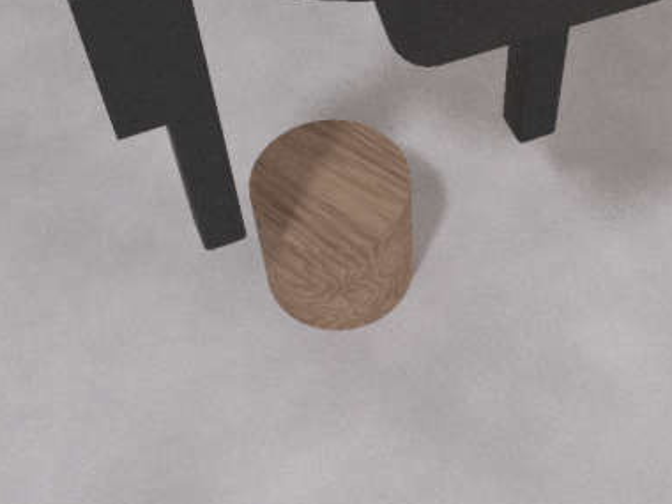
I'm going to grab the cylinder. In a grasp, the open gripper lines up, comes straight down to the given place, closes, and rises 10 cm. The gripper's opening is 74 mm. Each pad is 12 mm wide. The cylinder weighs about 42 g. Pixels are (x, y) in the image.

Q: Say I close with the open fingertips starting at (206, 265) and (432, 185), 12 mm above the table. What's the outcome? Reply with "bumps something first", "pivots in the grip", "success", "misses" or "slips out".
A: success
